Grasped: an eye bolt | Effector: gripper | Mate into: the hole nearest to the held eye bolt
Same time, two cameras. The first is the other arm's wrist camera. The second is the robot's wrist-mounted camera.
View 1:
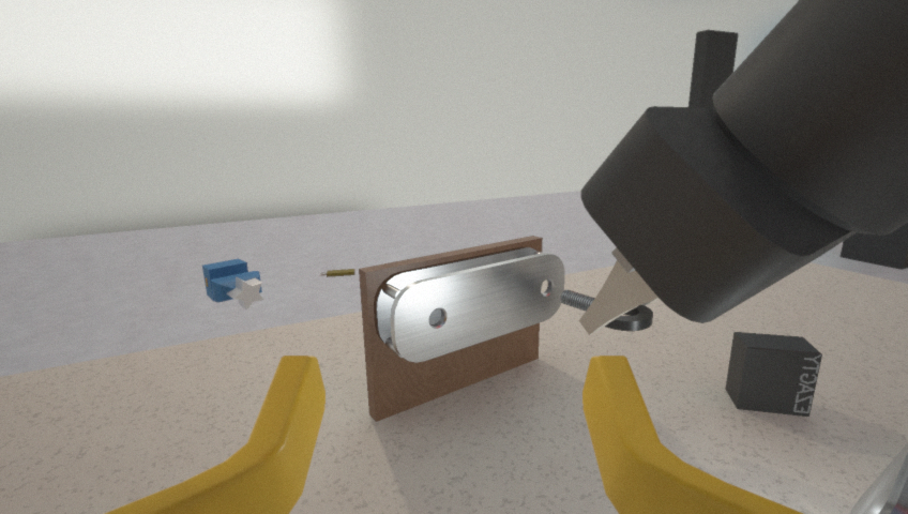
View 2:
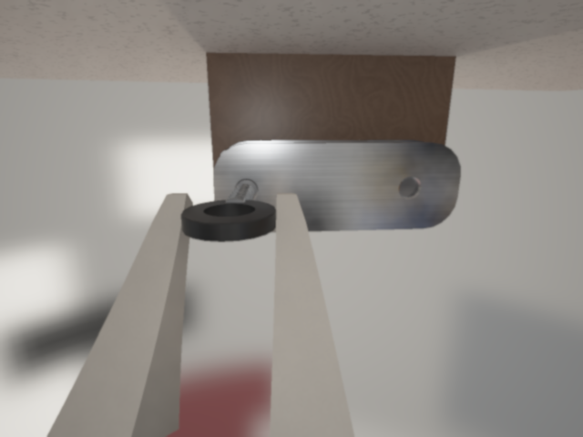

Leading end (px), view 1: (564, 296)
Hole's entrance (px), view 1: (547, 287)
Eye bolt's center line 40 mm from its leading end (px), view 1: (637, 319)
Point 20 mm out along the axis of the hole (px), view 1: (576, 298)
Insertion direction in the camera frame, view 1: [-0.57, -0.21, 0.80]
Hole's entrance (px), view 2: (246, 190)
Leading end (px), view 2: (244, 193)
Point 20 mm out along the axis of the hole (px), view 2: (243, 201)
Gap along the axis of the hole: 12.5 mm
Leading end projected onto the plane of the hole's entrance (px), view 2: (246, 187)
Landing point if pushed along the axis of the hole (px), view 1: (547, 290)
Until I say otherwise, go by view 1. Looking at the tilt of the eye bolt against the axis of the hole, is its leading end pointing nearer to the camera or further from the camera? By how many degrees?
Nearer, 4.0°
